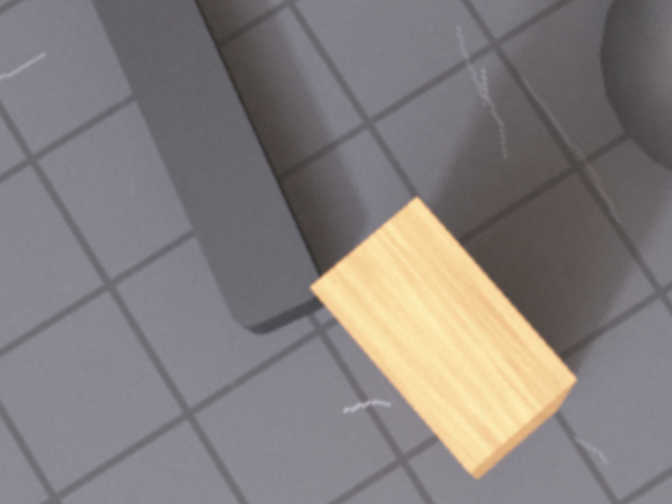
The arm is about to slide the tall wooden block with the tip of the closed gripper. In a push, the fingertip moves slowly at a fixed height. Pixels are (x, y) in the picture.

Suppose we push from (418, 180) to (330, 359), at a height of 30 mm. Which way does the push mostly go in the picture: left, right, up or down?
down

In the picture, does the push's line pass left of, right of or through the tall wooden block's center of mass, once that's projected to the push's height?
Left of it

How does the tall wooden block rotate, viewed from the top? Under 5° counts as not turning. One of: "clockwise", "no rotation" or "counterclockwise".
counterclockwise
